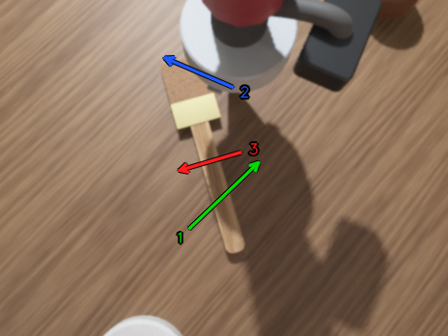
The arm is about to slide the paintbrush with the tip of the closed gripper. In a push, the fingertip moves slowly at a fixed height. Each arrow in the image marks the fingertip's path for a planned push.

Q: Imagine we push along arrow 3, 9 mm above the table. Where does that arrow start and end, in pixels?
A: From (240, 152) to (179, 170)

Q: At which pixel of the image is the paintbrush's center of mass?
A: (201, 131)

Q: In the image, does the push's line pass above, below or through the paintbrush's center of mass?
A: Below it

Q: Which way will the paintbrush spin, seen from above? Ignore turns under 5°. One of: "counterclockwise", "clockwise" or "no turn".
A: clockwise
